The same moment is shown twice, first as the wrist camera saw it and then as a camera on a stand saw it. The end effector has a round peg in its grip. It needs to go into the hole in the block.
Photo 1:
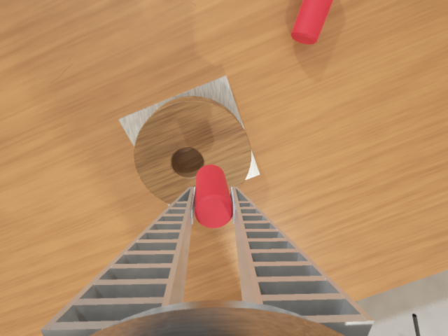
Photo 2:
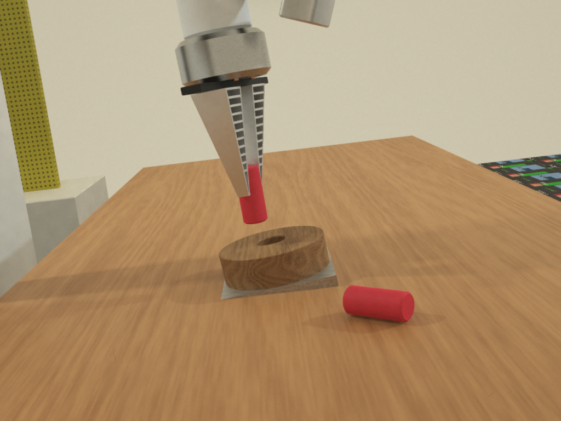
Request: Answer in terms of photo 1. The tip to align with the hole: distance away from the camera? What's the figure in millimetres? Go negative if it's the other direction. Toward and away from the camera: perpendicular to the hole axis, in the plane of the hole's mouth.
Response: -1.0
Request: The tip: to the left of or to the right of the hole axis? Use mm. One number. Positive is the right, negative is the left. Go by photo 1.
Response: 17.0
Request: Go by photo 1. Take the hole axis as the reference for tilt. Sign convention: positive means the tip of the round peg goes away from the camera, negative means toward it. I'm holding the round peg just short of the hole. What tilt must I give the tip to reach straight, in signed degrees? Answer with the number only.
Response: -2.8
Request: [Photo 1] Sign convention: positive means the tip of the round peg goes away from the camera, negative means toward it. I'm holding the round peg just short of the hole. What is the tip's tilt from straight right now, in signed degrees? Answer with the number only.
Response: 2.8
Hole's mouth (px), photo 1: (187, 163)
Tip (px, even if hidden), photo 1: (210, 177)
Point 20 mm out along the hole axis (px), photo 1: (186, 174)
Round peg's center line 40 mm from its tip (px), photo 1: (213, 206)
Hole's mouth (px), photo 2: (270, 240)
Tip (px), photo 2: (255, 221)
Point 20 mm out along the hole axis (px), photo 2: (265, 218)
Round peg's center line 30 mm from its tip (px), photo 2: (249, 186)
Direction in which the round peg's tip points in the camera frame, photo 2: [0.17, 0.96, 0.22]
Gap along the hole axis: 22.5 mm
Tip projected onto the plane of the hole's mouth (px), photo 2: (261, 246)
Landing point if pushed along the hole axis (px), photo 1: (209, 164)
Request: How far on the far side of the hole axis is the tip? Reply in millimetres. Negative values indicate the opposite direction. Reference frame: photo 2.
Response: -14.8
